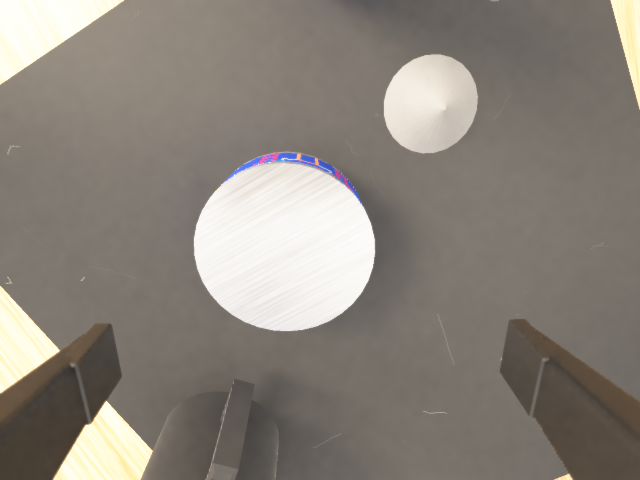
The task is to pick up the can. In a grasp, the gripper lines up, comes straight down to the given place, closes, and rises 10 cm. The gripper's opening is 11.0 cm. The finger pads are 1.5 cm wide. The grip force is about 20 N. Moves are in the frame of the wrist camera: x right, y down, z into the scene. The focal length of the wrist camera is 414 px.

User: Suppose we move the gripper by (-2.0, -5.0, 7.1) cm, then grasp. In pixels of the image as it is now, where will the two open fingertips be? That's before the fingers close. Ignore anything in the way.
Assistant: (149, 198) and (390, 197)

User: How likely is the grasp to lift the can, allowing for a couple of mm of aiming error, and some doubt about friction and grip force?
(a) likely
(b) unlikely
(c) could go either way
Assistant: c

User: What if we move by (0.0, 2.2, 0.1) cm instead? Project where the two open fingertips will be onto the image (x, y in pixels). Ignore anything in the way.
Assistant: (120, 427) and (501, 421)

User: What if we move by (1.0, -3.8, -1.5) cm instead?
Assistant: (129, 213) and (568, 211)

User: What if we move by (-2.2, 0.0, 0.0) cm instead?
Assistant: (40, 350) and (427, 346)

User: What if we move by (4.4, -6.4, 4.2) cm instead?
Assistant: (286, 155) and (570, 154)

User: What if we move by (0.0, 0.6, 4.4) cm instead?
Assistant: (172, 336) and (454, 333)

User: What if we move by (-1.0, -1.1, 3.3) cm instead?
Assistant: (133, 296) and (435, 293)

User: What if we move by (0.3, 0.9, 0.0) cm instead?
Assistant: (129, 381) and (514, 376)
